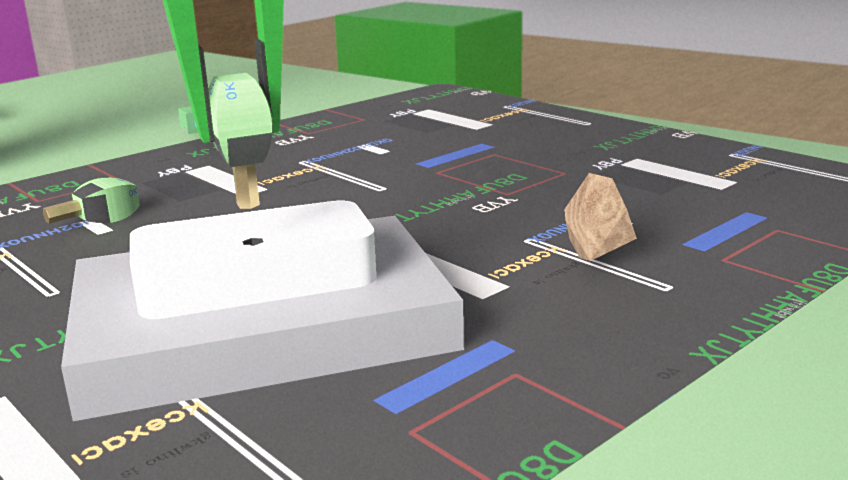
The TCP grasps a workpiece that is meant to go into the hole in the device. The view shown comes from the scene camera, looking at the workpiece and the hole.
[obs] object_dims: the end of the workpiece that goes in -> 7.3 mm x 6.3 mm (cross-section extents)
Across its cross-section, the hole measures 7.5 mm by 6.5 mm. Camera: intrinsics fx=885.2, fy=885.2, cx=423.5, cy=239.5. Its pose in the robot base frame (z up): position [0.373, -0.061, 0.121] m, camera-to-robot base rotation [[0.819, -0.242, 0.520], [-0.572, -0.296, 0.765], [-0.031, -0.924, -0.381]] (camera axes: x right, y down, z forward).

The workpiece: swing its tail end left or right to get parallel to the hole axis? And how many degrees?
0 deg

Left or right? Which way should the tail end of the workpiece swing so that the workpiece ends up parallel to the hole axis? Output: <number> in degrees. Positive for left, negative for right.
0

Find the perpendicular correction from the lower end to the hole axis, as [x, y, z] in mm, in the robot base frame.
[-0.9, -2.6, 0.0]

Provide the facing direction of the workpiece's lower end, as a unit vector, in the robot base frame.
[0.00, 0.00, -1.00]

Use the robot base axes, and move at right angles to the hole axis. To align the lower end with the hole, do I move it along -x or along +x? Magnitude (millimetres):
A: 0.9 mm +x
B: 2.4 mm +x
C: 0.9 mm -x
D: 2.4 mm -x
C

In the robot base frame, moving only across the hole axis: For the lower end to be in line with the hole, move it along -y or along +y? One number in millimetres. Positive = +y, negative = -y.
-2.6

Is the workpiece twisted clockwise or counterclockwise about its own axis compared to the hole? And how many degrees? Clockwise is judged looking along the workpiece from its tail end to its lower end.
7 deg counterclockwise

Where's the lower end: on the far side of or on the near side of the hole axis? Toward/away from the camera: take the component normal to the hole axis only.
Far side

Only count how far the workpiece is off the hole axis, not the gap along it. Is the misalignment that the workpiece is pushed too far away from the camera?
Yes

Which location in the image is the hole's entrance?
[252, 241]

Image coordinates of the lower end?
[248, 204]

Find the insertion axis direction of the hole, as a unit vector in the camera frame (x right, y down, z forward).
[0.03, 0.92, 0.38]

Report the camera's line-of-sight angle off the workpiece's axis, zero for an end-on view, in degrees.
71

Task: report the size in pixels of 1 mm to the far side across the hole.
1.2

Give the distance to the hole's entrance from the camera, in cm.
28.2 cm

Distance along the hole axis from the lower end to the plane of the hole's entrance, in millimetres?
11.2 mm

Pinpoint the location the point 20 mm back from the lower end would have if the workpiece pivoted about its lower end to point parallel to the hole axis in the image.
[241, 142]

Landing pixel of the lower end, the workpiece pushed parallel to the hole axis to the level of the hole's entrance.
[252, 238]

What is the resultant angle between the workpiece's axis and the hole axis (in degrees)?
0
